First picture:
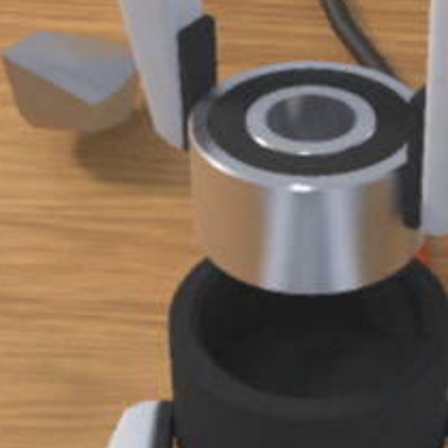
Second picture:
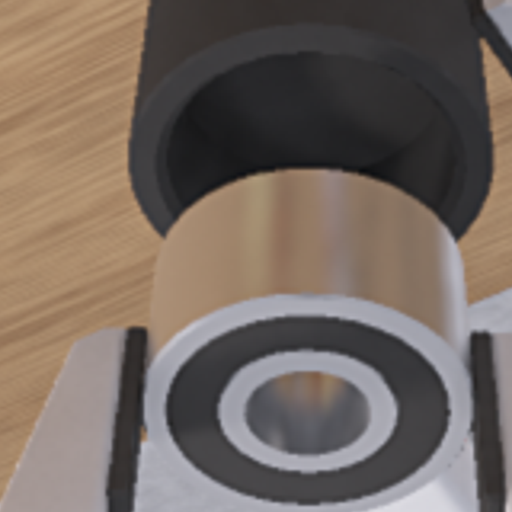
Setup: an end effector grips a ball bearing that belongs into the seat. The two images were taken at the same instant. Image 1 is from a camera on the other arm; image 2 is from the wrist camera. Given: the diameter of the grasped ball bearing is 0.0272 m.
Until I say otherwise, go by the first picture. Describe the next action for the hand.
It's lined up and straight, so guide it straight in.
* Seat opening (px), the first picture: (310, 309)
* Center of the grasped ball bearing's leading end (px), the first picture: (310, 217)
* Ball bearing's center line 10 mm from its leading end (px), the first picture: (310, 145)
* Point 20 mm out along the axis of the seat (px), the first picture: (310, 173)
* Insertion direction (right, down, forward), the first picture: [0.00, 0.89, 0.45]
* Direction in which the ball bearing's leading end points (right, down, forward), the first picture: [0.00, 0.89, 0.45]
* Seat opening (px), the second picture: (310, 170)
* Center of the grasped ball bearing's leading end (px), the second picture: (309, 283)
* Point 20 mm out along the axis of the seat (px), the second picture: (308, 340)
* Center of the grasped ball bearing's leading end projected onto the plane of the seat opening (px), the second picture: (310, 170)
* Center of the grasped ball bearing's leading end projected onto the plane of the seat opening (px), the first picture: (310, 309)
